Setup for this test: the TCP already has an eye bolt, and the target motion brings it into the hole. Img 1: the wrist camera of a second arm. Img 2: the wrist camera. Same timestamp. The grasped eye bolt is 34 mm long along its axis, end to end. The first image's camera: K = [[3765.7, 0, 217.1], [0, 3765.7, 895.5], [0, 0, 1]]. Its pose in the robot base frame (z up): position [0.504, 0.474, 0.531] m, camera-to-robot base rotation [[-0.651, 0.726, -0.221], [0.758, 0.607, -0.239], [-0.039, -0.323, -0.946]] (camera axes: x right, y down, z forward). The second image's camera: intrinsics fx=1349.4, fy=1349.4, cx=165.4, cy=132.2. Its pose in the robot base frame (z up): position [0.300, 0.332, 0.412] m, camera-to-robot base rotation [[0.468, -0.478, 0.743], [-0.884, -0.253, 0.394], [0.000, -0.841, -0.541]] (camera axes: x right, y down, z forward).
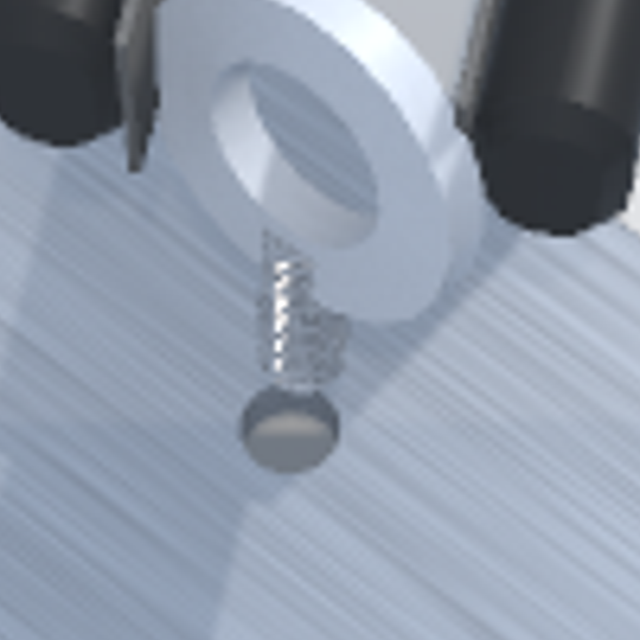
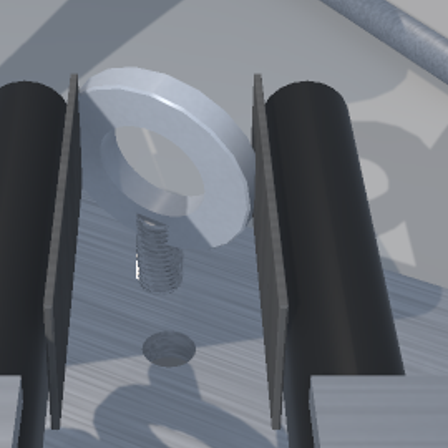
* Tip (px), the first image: (301, 360)
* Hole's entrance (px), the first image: (290, 428)
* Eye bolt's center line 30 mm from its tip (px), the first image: (317, 41)
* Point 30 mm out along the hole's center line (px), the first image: (280, 216)
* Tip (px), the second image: (160, 277)
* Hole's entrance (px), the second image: (169, 348)
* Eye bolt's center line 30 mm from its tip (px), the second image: (158, 109)
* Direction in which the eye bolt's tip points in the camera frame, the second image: [0.00, 0.70, 0.71]
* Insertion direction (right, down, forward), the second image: [0.00, 0.84, 0.54]
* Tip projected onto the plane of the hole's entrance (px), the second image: (160, 346)
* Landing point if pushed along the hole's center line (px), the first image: (304, 436)
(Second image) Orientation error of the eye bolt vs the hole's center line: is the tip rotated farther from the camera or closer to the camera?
Farther
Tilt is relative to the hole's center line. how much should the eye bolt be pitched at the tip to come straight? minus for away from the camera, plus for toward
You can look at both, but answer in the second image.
+13°
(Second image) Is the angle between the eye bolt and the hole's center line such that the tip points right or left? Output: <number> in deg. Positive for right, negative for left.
0
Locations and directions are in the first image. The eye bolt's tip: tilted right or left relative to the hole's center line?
Left
